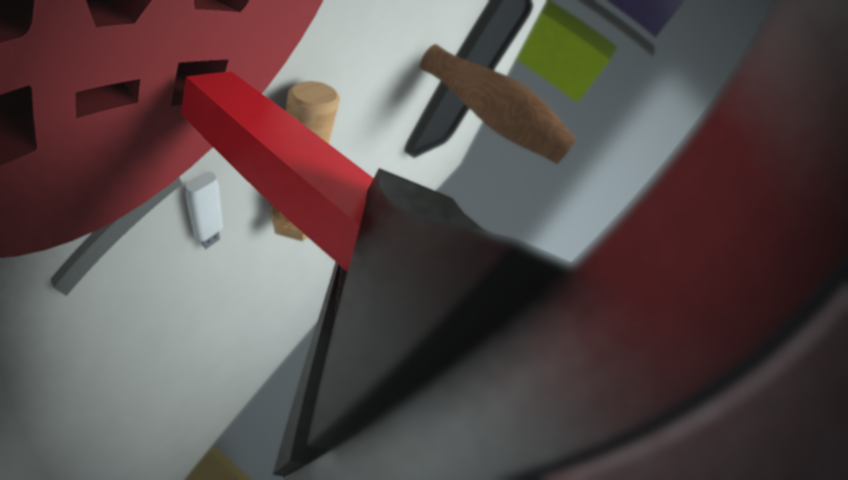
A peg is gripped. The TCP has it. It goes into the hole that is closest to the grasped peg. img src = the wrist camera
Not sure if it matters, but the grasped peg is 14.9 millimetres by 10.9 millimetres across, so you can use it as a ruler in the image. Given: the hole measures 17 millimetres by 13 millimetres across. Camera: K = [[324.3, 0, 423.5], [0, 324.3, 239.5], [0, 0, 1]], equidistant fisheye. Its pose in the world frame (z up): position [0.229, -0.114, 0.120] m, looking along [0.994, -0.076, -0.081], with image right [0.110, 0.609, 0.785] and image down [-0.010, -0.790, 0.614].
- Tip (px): [206, 91]
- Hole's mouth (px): [199, 81]
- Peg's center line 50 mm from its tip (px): [325, 193]
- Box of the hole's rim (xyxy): [170, 59, 228, 106]
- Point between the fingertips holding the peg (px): [391, 223]
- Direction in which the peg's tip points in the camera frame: [-0.78, -0.62, 0.08]
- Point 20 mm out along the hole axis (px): [234, 110]
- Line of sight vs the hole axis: 37°
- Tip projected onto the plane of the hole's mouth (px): [199, 85]

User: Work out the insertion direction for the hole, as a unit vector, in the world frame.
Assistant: [0.00, 0.00, -1.00]

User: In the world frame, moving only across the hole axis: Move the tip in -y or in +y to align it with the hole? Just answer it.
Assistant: +y

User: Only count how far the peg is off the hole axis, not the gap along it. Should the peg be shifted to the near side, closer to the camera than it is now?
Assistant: Yes

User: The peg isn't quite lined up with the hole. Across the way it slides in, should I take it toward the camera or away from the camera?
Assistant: toward

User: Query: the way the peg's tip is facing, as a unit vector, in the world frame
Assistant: [0.00, 0.00, -1.00]

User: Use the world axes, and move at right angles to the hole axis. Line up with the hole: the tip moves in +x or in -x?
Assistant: -x

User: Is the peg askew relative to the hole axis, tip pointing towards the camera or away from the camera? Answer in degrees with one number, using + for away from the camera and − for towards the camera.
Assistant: 0

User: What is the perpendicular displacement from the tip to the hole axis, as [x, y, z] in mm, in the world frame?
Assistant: [-0.8, 1.0, 0.0]
